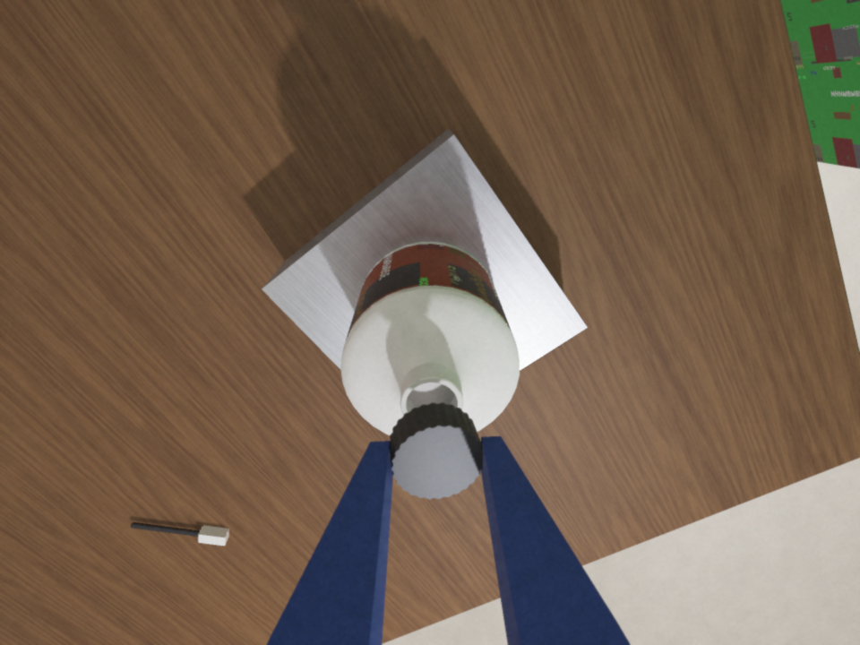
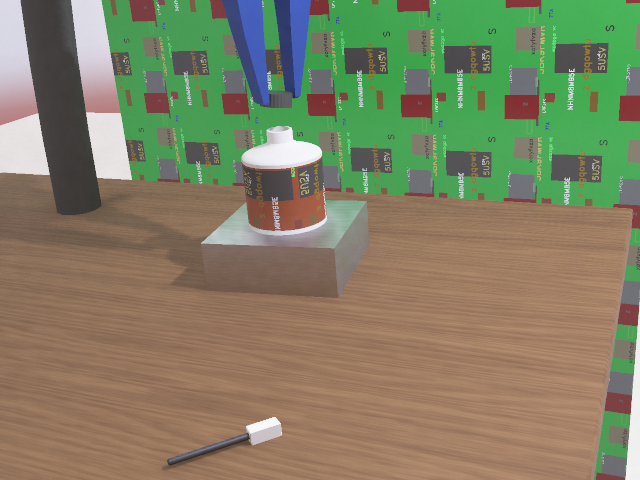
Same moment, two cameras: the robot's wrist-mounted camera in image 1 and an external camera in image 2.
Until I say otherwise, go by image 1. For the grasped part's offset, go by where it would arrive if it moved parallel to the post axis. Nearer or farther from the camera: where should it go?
farther

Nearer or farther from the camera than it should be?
nearer

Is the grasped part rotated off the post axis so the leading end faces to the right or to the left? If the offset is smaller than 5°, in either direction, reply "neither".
left

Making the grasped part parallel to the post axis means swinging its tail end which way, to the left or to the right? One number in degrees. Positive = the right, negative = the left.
-7

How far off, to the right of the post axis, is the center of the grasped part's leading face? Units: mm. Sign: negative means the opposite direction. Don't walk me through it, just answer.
0
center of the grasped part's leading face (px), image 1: (433, 439)
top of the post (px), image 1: (431, 404)
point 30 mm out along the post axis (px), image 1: (434, 464)
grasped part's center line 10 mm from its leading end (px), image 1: (438, 461)
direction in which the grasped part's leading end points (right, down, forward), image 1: [-0.14, -0.43, 0.89]
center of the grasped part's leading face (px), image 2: (276, 105)
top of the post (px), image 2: (279, 129)
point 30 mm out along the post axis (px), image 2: (275, 94)
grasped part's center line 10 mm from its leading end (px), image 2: (276, 93)
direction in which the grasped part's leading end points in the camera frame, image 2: [-0.03, 0.95, 0.30]
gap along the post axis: 20 mm
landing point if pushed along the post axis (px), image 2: (278, 129)
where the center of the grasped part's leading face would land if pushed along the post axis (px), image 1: (431, 401)
